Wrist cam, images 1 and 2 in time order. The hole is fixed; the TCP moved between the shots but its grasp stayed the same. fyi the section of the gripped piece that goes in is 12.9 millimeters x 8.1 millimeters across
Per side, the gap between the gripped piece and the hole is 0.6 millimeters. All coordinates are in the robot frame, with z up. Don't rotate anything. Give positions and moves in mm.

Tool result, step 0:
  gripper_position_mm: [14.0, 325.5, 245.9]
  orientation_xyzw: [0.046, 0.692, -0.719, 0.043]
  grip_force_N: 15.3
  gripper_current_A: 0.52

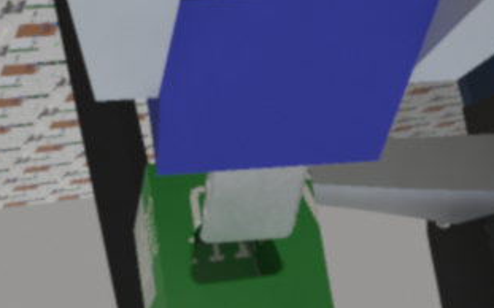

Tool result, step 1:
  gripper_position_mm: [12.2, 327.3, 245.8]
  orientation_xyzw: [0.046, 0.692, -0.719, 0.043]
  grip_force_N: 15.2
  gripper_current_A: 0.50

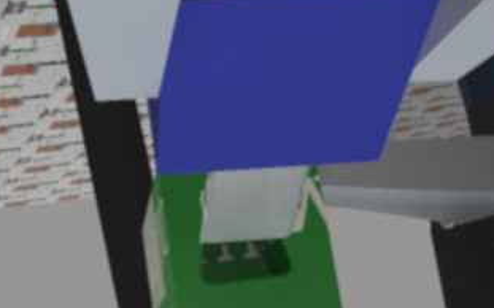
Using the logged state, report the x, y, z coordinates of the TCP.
[12.2, 327.3, 245.8]

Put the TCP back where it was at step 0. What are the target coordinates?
[14.0, 325.5, 245.9]

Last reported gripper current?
0.50 A
